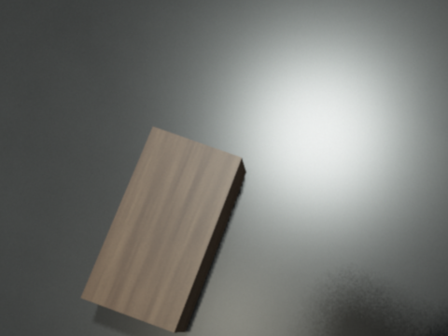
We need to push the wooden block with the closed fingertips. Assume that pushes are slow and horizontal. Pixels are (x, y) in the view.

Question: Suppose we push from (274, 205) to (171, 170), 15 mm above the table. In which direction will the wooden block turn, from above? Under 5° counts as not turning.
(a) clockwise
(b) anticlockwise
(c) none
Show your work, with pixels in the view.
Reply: In the view, it goes mostly left.
The center of mass is at (169, 230).
The push's line passes above the center of mass.
Pushing left, above the center of mass, turns it counterclockwise.
Answer: b
